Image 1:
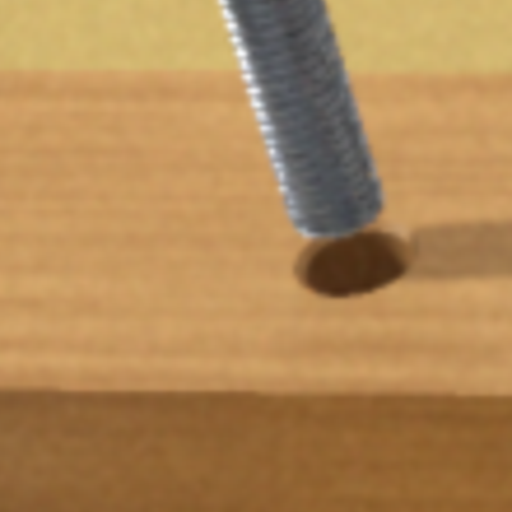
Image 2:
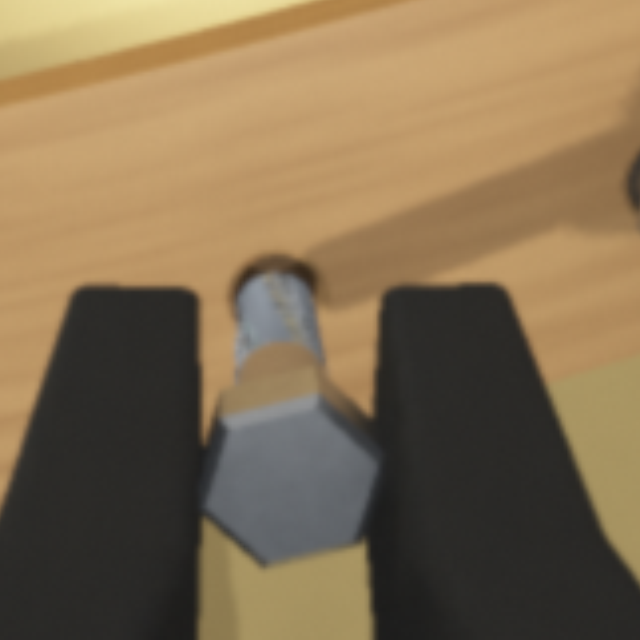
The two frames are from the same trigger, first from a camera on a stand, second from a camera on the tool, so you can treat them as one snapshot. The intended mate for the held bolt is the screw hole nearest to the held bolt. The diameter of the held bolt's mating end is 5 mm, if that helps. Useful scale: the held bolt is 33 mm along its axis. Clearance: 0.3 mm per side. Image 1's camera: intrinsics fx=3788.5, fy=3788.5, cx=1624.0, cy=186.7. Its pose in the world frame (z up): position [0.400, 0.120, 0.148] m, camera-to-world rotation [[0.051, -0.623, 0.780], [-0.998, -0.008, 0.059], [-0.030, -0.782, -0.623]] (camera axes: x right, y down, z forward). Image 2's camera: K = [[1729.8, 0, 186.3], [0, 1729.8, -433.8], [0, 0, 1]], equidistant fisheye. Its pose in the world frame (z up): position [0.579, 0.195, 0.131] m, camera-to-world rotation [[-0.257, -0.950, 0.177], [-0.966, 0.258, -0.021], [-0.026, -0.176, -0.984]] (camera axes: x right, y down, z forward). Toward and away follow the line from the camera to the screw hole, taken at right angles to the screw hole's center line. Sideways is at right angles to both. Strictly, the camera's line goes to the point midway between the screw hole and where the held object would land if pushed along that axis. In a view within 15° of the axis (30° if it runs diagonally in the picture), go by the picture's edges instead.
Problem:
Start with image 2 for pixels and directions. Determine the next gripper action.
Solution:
It's lined up and straight, so slide it straight in.
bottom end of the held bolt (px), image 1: [338, 212]
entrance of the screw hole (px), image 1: [356, 257]
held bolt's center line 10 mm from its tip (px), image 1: [291, 60]
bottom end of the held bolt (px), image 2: [275, 308]
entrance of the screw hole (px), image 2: [278, 297]
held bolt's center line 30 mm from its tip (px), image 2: [290, 467]
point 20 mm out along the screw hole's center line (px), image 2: [288, 387]
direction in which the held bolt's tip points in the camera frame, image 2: [0.03, 0.18, 0.98]
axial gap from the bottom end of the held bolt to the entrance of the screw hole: 3 mm
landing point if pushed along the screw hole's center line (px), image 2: [273, 297]
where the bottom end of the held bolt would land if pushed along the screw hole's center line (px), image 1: [352, 256]
